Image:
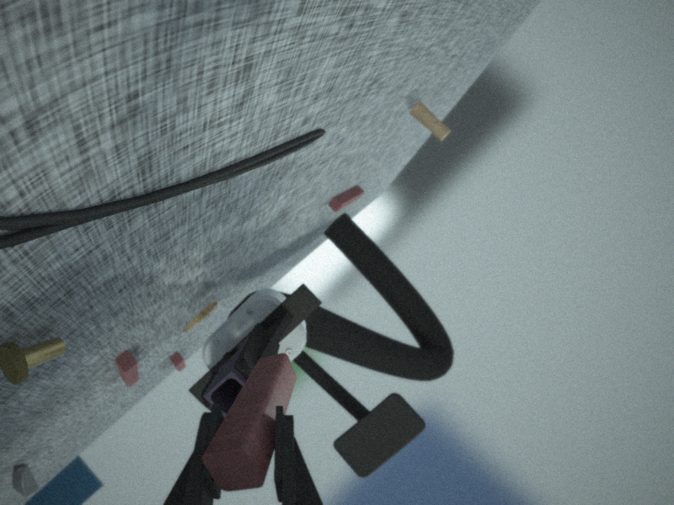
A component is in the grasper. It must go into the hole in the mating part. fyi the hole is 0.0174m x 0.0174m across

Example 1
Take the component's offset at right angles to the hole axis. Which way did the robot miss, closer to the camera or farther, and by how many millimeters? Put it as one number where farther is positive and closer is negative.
-22.1 mm
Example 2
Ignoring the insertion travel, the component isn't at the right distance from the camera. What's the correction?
Move it farther from the camera.
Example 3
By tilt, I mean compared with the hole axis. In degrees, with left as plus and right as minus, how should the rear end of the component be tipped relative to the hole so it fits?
-5°
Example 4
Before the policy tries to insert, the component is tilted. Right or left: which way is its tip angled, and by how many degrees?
Right, 5 degrees
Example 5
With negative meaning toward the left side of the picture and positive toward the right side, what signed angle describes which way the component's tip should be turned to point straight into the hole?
-5°
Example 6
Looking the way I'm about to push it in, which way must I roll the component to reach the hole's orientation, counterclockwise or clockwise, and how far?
Counterclockwise, 24°.
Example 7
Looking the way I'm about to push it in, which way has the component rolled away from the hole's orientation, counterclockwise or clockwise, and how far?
Clockwise, 24°.
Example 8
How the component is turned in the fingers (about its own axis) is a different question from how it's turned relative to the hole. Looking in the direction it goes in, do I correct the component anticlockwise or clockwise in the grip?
clockwise
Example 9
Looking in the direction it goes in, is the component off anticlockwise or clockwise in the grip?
anticlockwise
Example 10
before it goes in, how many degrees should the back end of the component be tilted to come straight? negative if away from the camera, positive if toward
+8°
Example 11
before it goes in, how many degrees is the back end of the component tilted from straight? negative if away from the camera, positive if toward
-8°
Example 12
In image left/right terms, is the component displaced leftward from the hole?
No
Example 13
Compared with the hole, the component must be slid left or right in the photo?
Left
